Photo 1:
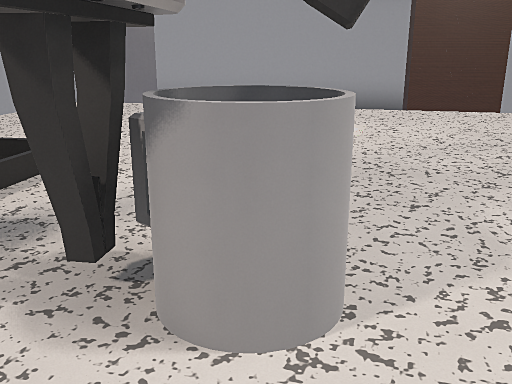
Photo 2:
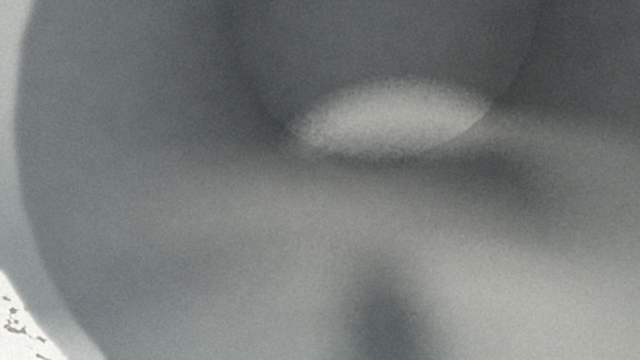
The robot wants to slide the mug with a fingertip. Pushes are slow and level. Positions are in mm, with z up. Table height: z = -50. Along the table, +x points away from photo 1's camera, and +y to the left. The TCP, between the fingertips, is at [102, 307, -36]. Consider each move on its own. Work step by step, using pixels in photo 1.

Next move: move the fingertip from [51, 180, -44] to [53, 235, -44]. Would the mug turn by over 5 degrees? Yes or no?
Center of mass: [237, 213]
Path: [429, 337] to [262, 333]
Looking along the push, its line passes 39 mm left of the center of mass.
Pushing on the left turns it clockwise.
Answer: Yes

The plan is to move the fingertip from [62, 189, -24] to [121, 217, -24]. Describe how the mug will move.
Center of mass: [237, 213]
Path: [396, 268] to [300, 212]
Looking along the push, its line passes 37 mm right of the center of mass.
Pushing on the right turns it counterclockwise.
Answer: It slides, and turns counterclockwise by about 40° (seen from above).

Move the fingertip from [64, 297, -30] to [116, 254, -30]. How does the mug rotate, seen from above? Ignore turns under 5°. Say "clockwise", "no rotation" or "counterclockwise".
Center of mass: [237, 213]
Path: [82, 279] to [218, 227]
Looking along the push, its line passes 22 mm left of the center of mass.
Pushing on the left turns it clockwise.
Answer: clockwise
